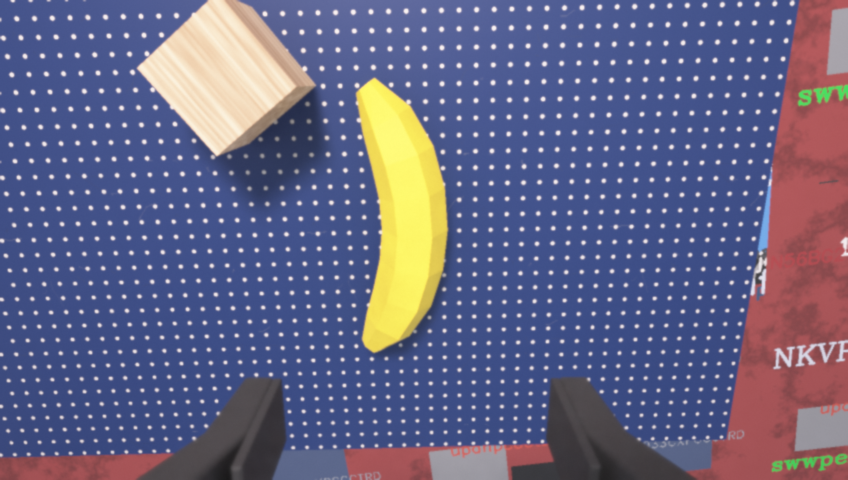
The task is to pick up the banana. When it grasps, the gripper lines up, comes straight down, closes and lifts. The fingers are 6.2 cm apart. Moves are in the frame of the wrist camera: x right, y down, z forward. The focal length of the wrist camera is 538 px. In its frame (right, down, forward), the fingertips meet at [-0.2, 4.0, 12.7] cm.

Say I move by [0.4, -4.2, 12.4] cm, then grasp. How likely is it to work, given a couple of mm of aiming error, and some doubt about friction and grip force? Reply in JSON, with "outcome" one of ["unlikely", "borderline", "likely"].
{"outcome": "borderline"}
